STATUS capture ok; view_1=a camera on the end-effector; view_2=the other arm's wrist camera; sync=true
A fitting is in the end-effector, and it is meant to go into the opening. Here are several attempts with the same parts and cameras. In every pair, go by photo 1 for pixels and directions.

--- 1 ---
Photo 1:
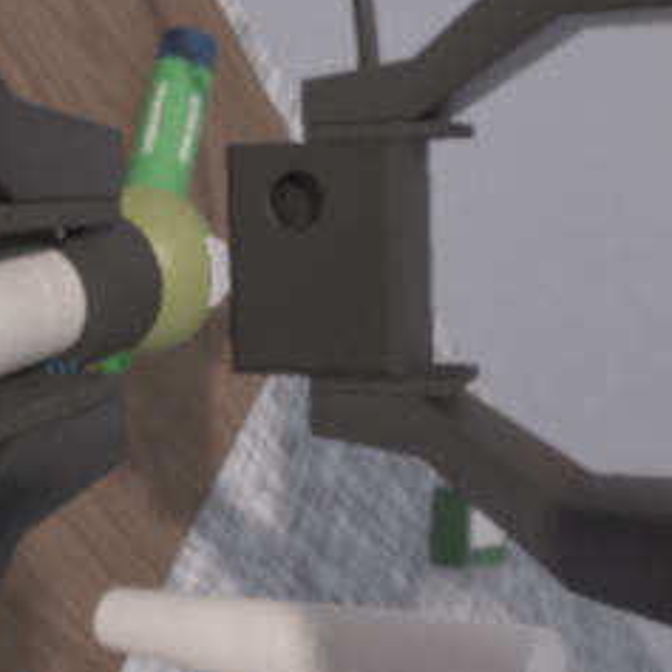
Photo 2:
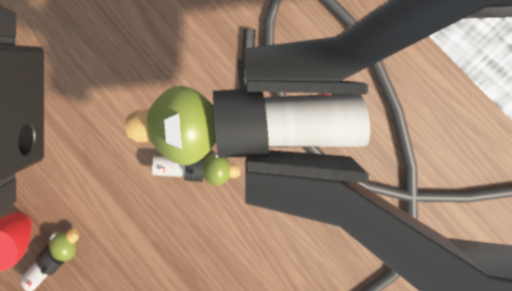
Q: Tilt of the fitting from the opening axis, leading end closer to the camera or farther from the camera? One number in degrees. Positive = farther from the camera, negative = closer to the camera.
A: -4

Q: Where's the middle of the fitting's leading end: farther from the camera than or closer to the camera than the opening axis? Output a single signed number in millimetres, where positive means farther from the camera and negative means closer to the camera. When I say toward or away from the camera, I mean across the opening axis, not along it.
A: +1

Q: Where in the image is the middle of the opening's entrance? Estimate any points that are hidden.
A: [294, 200]

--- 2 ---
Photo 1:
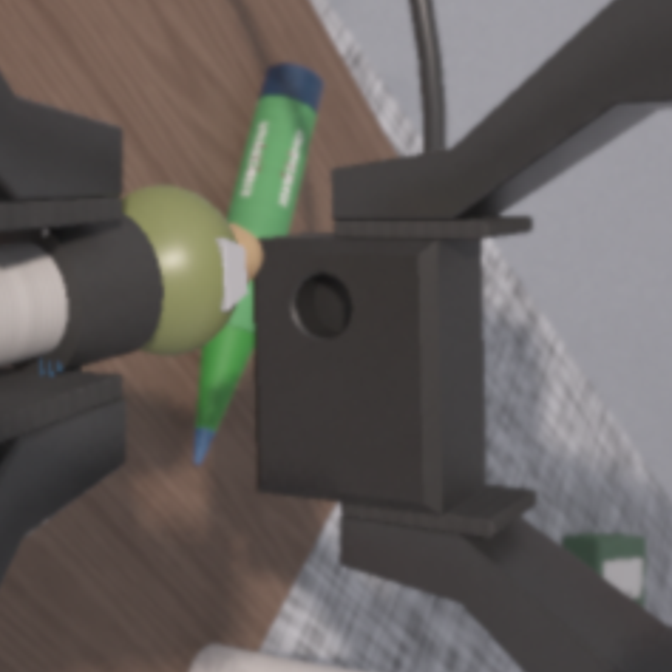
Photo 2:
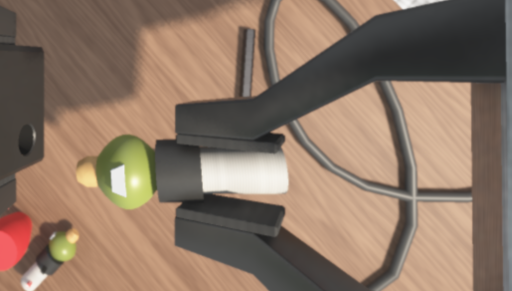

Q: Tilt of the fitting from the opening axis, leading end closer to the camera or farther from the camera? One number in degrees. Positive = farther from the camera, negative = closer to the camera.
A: -10

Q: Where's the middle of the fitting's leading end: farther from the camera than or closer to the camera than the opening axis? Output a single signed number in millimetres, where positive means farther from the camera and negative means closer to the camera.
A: +1

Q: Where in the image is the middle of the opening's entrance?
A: [321, 306]

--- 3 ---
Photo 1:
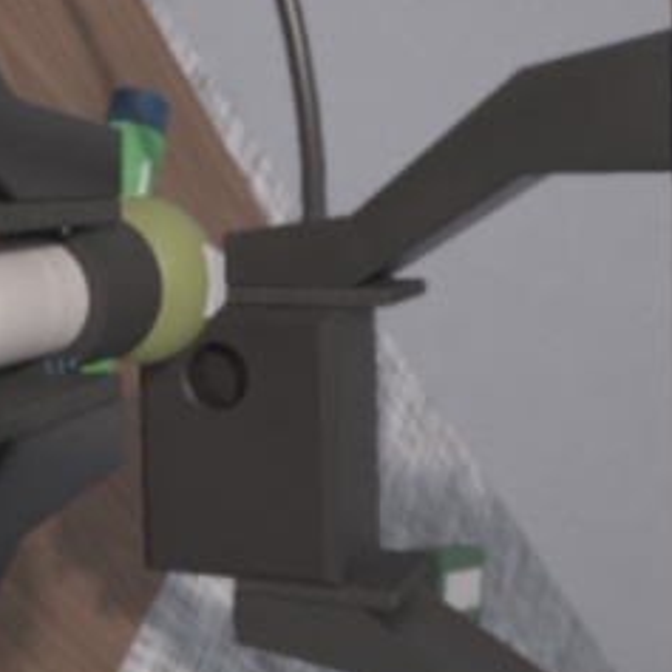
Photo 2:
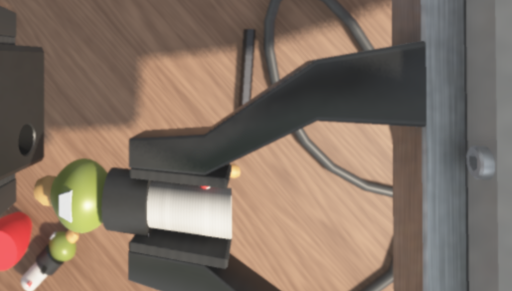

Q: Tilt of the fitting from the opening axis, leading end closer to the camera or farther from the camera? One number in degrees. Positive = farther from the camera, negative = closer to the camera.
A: -2

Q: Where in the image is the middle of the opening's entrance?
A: [215, 376]

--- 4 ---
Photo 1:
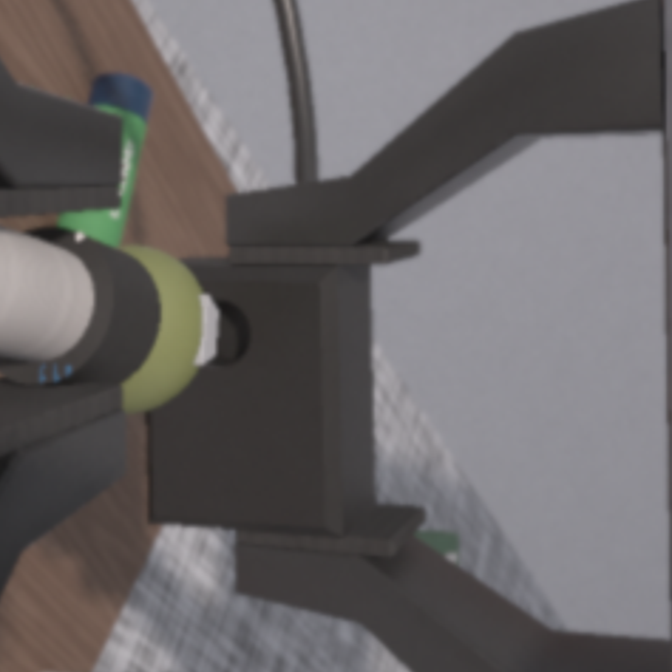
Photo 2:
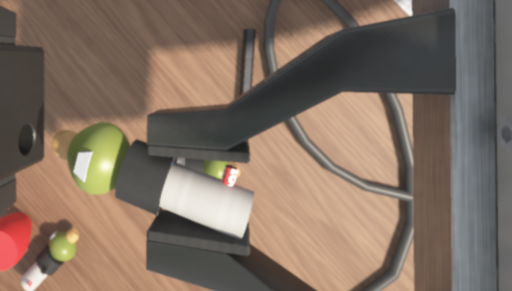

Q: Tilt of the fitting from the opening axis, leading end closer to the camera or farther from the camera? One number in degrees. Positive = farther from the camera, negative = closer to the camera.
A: +5

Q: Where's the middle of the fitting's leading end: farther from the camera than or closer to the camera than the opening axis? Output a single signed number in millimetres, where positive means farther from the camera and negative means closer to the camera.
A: +2

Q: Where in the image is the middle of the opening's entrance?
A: [217, 334]

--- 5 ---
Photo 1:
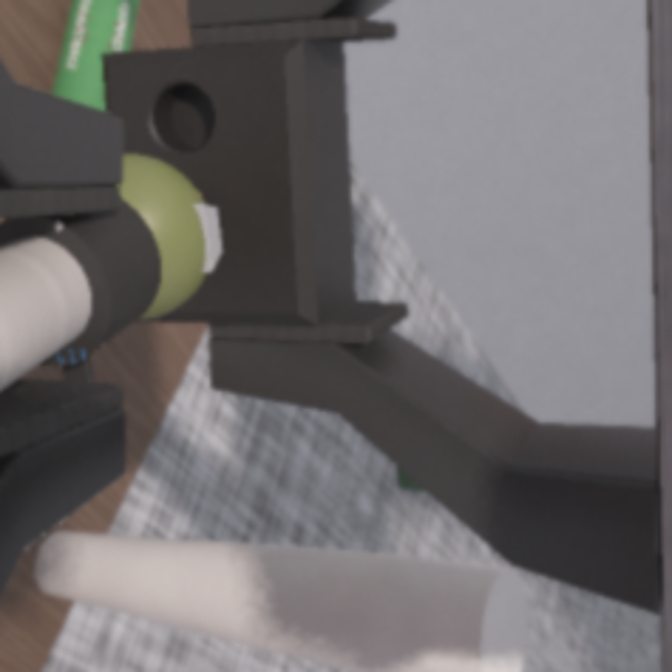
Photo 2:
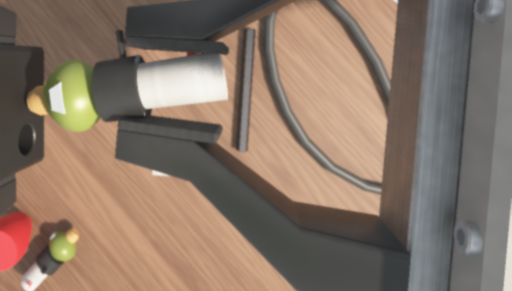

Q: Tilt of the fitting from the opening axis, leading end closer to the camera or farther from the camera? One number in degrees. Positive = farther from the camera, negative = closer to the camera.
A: -2

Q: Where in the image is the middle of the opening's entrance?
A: [181, 118]
